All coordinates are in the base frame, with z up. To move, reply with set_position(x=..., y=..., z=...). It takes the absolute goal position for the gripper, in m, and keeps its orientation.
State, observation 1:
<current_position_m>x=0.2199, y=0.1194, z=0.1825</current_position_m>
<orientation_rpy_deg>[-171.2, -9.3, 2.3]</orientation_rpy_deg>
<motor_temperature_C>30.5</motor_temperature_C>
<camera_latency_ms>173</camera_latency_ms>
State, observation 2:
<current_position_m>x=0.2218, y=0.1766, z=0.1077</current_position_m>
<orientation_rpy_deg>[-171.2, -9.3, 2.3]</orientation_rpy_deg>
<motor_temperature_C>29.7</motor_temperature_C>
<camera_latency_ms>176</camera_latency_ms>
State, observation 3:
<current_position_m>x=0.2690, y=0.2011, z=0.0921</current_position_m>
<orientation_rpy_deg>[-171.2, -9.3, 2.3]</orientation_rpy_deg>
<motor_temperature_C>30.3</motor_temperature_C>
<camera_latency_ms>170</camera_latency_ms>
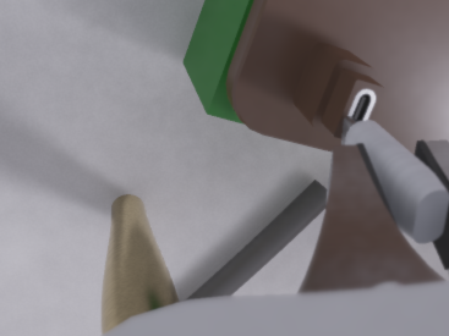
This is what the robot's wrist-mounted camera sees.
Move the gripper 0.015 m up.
set_position(x=0.2690, y=0.2011, z=0.1071)
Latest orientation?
[-171.2, -9.3, 2.3]
